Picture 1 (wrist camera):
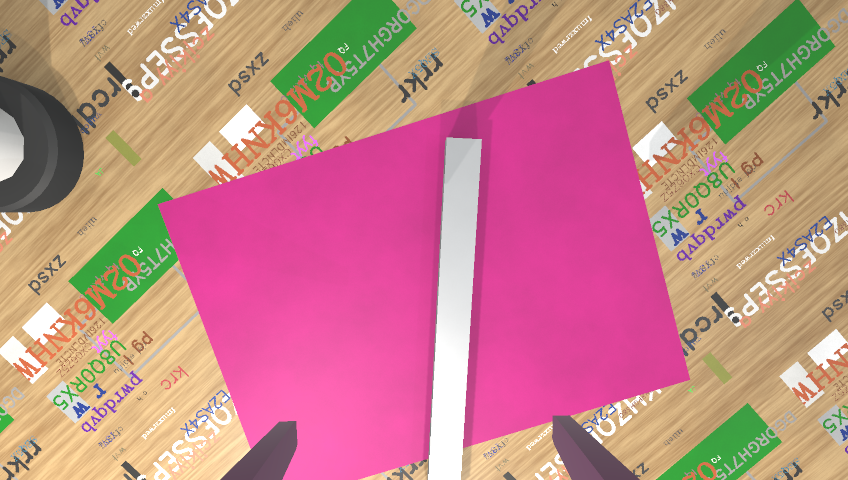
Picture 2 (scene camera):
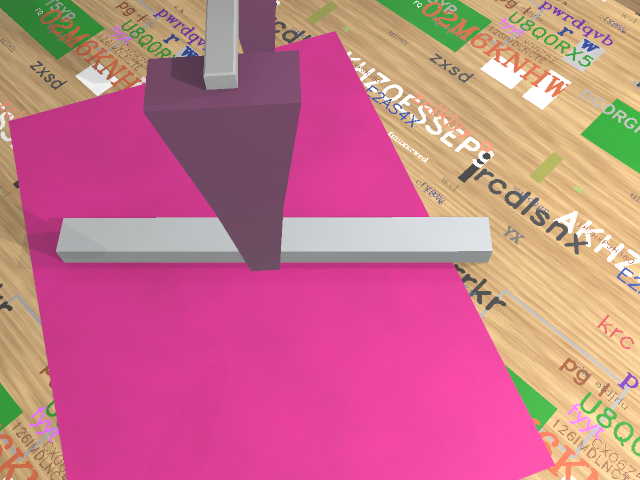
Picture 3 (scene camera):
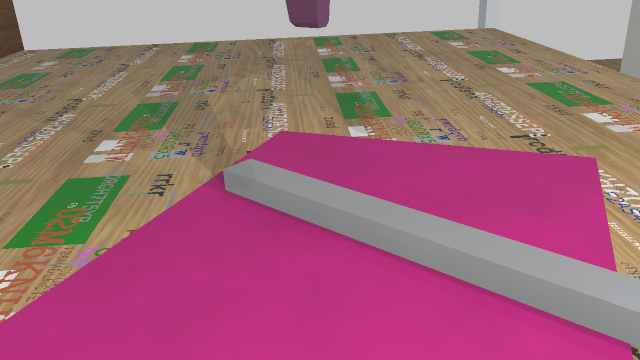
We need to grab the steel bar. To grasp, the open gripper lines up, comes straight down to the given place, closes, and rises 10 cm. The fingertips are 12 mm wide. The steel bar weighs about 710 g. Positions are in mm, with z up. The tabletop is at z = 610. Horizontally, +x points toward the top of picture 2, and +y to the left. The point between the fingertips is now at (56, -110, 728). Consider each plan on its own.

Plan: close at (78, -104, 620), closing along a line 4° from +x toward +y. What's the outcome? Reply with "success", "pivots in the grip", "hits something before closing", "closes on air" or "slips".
success

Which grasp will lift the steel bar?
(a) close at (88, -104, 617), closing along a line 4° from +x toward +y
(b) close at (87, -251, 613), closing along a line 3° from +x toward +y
(a)

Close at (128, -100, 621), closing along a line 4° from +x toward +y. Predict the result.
A finger hits the steel bar on the way in.

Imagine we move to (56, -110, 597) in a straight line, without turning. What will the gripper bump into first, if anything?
The table

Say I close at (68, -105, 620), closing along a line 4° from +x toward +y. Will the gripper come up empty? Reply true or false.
false

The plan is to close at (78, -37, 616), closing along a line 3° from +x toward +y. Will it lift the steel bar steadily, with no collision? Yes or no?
No

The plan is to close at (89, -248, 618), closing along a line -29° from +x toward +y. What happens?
A finger catches its edge, and pushes it aside.

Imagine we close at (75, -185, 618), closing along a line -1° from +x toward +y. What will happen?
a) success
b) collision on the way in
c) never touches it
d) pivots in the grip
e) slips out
d

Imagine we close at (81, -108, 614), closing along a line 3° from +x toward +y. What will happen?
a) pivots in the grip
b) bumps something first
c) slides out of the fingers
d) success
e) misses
d
